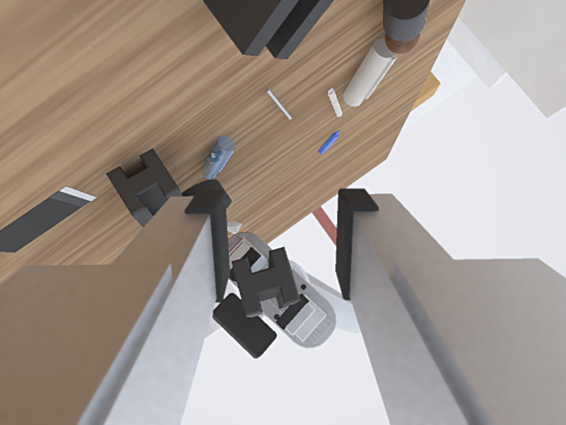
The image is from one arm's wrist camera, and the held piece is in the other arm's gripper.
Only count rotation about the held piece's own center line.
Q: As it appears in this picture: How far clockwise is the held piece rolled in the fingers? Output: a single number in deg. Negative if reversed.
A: 31.0

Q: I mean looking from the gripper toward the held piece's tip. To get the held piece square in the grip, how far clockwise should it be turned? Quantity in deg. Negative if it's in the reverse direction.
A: 31.0

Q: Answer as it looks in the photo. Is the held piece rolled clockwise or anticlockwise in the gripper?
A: Clockwise

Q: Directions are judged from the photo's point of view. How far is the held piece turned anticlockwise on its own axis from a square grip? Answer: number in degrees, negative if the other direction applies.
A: -31.0
